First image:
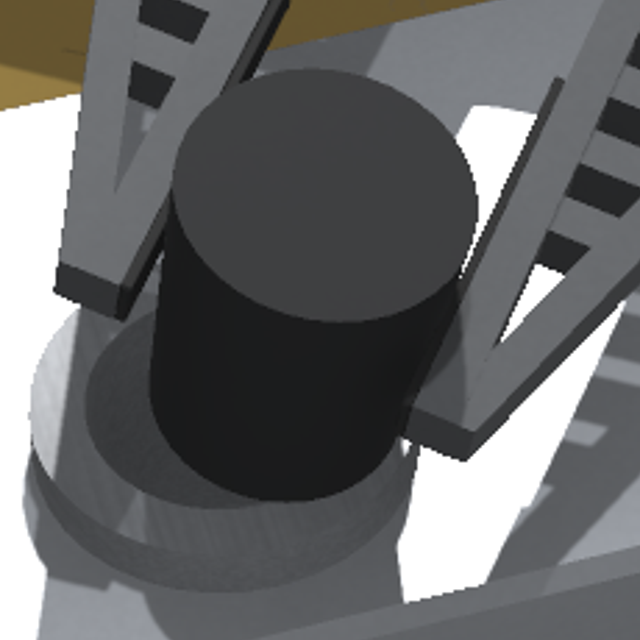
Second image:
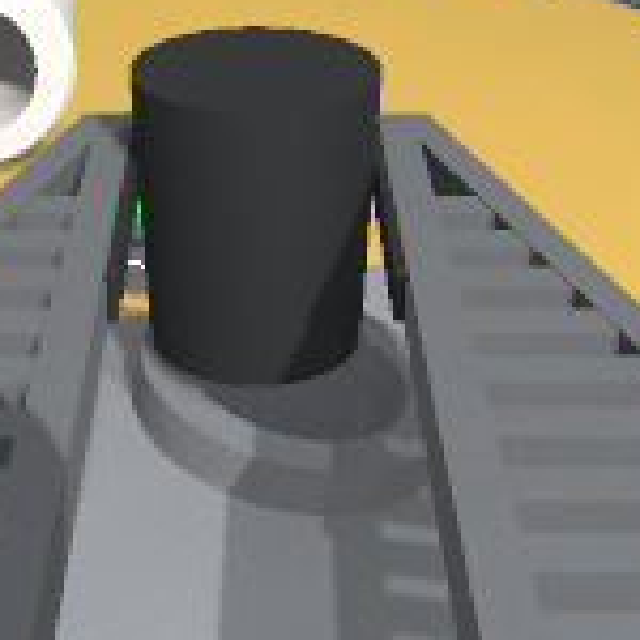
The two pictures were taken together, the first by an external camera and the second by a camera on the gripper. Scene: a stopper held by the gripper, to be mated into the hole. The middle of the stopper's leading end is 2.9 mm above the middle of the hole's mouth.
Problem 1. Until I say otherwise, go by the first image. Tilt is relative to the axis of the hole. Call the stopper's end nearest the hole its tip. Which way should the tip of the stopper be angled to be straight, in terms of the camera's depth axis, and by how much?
Toward the camera, 7°
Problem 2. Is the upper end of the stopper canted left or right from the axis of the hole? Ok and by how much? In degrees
Right, 9 deg
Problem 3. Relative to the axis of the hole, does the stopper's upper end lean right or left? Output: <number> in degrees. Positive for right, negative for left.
9
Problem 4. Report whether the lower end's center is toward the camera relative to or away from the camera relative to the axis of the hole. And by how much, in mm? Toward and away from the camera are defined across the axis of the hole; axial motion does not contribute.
Toward, 2 mm
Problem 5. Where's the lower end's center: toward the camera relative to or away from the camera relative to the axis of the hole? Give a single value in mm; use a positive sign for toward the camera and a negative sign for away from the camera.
2
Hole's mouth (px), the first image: [224, 399]
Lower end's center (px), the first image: [276, 393]
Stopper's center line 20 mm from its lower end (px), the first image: [317, 228]
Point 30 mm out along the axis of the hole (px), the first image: [204, 107]
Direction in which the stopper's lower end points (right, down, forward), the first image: [-0.15, 0.56, 0.81]
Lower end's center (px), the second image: [255, 331]
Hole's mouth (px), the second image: [297, 371]
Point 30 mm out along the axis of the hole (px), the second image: [376, 54]
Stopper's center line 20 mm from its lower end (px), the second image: [255, 113]
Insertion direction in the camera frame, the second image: [-0.20, 0.91, 0.36]
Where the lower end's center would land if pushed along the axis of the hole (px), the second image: [249, 360]
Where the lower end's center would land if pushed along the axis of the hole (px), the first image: [277, 419]
